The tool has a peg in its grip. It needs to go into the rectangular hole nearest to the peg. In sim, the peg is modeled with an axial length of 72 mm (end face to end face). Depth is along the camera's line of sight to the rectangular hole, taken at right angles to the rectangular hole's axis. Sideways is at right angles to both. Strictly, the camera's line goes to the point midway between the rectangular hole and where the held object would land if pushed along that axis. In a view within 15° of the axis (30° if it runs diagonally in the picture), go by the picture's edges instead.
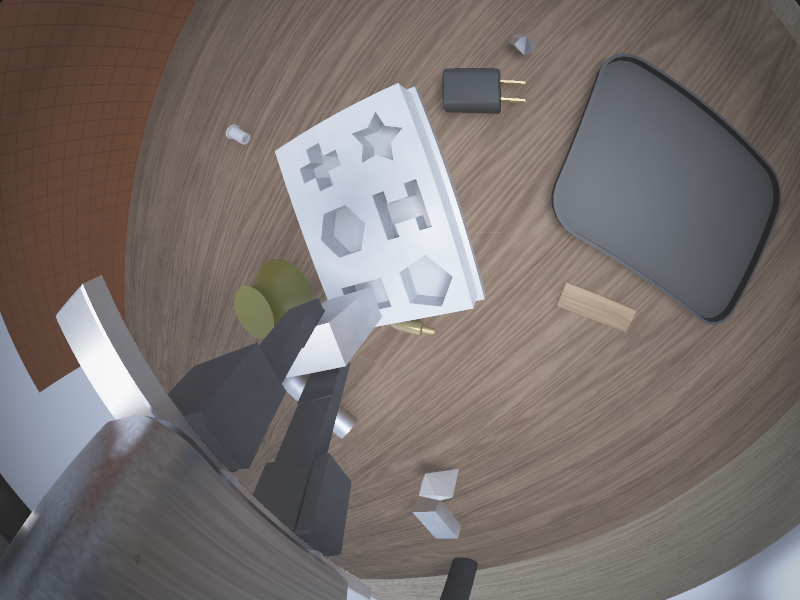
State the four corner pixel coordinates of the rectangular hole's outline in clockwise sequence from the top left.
[341, 288], [381, 277], [391, 306], [351, 315]

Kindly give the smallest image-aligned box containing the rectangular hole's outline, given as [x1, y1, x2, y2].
[341, 277, 391, 315]

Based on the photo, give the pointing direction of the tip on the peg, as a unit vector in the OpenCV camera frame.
[0.17, -0.27, 0.95]

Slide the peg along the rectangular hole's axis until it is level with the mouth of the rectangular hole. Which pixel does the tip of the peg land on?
[366, 298]

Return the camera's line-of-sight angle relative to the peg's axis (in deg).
24.4°

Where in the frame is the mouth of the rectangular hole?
[365, 297]

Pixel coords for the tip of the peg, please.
[353, 308]

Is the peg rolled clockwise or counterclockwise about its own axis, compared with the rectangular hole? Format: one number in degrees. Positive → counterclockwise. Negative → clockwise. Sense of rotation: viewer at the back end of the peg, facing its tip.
0.0

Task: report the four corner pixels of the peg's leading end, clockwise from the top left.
[326, 300], [371, 286], [382, 317], [337, 328]

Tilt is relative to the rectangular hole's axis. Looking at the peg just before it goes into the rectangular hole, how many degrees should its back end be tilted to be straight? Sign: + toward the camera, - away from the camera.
-12.3°

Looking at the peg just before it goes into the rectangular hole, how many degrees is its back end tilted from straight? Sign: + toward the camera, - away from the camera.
+12.3°
